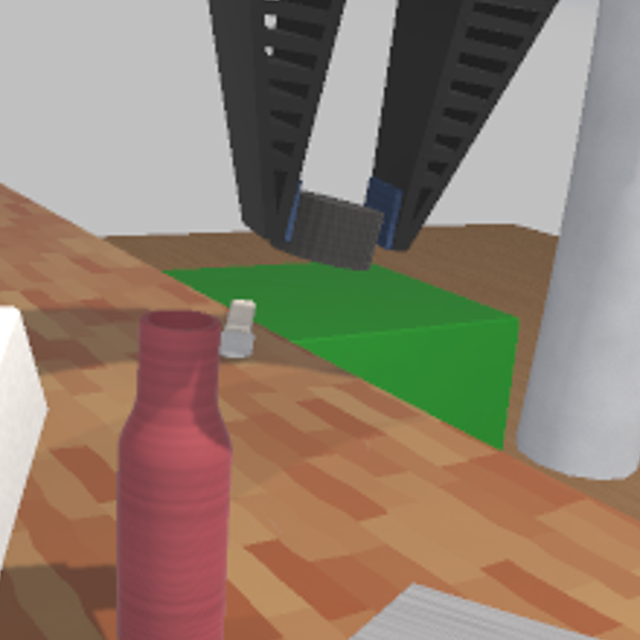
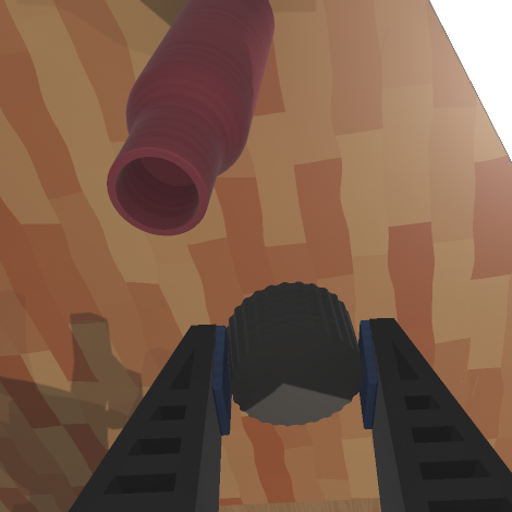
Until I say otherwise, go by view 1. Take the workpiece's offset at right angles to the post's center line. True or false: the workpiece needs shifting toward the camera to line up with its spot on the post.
False

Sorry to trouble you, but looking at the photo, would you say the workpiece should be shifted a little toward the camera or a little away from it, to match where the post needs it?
away

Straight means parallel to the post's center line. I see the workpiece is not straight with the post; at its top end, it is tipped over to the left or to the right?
It is tipped to the right.

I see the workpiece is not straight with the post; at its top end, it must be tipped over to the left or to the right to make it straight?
It must be tipped to the left.

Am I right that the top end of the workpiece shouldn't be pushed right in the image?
Yes

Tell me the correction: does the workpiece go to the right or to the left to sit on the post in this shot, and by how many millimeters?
To the left, 33.1 millimeters

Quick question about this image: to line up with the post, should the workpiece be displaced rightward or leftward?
It should be displaced leftward.

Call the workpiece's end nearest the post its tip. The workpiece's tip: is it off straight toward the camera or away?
Toward, by 4°.

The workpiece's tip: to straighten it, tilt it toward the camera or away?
Away, by 4°.
